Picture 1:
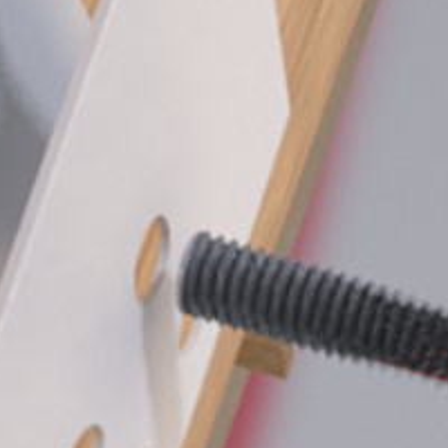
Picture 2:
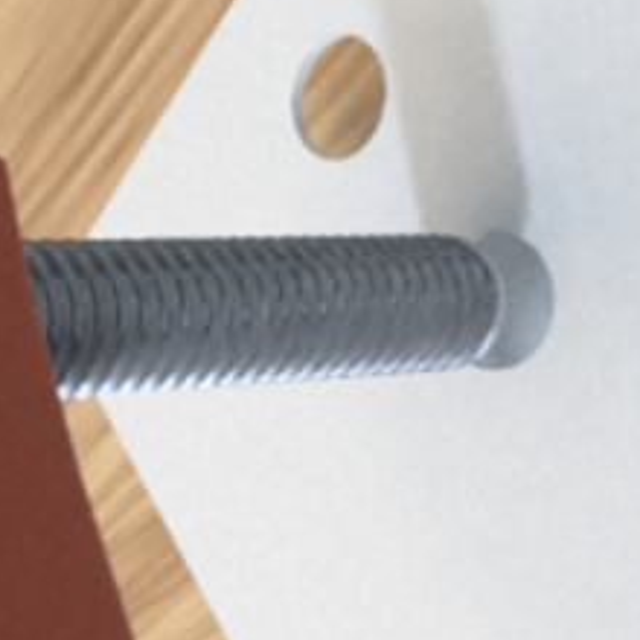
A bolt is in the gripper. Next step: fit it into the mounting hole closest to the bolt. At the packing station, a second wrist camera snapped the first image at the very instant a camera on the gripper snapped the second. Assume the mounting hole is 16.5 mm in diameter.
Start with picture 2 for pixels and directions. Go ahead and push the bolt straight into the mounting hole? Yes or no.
Yes. It's lined up and straight, so guide it straight in.

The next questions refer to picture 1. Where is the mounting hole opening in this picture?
(152, 261)

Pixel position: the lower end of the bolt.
(190, 272)

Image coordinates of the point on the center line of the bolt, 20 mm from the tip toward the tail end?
(296, 303)

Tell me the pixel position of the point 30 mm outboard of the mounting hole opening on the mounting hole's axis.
(310, 307)

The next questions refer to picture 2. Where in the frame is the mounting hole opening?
(492, 300)

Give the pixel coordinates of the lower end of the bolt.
(449, 301)

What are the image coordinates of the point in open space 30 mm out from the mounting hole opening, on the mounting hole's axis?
(303, 309)

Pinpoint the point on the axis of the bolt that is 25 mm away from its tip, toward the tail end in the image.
(287, 309)

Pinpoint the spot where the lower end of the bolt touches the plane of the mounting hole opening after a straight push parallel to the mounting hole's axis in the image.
(491, 299)

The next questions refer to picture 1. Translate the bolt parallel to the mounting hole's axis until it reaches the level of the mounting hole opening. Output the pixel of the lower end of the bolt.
(153, 261)
